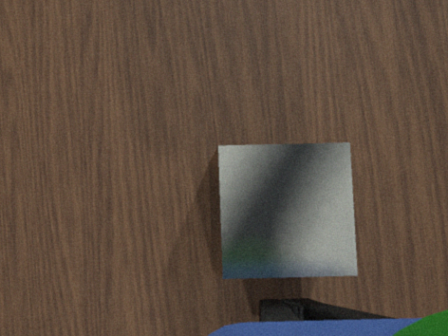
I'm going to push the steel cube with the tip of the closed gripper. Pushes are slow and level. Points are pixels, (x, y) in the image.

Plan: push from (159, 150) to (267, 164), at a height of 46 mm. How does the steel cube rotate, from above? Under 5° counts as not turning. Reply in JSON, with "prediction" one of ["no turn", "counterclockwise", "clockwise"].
{"prediction": "clockwise"}
